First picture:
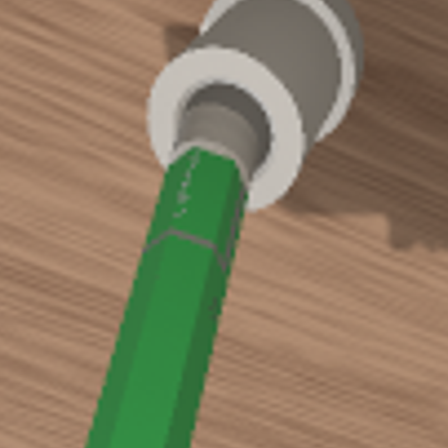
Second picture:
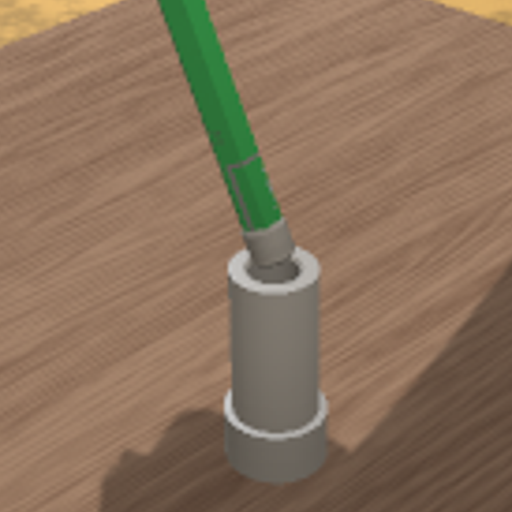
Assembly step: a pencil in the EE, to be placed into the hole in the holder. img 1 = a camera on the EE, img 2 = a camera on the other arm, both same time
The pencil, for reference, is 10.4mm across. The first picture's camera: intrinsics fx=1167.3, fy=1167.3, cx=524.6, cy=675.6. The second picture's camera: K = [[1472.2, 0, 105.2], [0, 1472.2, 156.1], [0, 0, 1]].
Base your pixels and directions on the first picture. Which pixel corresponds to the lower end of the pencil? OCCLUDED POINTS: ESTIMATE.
[220, 136]
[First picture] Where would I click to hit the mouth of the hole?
[225, 133]
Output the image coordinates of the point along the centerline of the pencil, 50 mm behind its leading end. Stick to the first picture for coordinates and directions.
[146, 417]
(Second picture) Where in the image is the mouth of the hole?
[273, 267]
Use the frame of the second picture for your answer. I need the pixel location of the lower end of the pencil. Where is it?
[275, 258]
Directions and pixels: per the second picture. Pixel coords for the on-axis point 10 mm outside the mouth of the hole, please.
[273, 230]
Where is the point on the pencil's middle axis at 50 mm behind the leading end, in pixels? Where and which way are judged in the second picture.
[201, 56]
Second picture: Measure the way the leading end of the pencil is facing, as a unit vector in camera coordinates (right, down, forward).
[0.35, 0.89, 0.28]
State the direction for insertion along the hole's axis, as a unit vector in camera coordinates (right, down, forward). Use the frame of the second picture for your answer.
[0.06, 0.88, 0.48]
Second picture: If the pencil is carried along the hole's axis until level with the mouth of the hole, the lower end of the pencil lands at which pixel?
[275, 267]
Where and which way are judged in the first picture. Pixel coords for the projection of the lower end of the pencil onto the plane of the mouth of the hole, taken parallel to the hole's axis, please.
[224, 130]
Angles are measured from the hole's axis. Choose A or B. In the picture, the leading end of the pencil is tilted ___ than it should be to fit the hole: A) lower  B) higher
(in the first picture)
B
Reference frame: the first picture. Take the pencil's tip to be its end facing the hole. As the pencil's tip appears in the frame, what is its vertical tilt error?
Tip tilted up
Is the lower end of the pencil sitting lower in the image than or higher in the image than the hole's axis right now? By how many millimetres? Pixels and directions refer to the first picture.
higher, 0.3 mm
